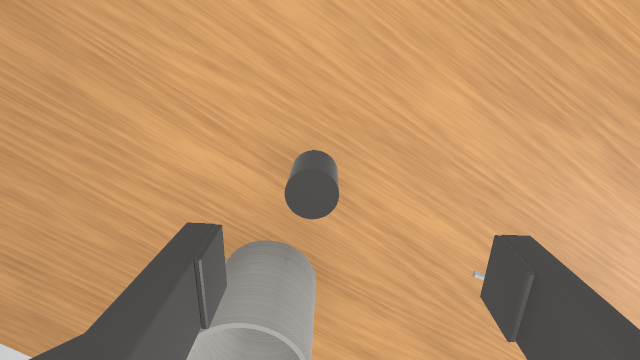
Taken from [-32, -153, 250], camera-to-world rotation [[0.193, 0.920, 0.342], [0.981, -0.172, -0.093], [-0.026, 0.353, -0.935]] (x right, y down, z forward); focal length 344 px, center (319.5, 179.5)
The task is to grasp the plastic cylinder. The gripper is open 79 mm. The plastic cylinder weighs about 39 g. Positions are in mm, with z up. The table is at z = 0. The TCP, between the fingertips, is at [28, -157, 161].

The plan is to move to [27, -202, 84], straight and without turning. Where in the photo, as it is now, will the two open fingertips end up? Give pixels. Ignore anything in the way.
[183, 185] and [333, 190]

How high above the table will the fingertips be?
84 mm

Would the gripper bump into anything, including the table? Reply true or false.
false

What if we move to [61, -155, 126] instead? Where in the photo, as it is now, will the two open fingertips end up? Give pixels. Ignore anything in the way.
[272, 273] and [456, 281]

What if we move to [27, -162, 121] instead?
[239, 199] and [430, 206]
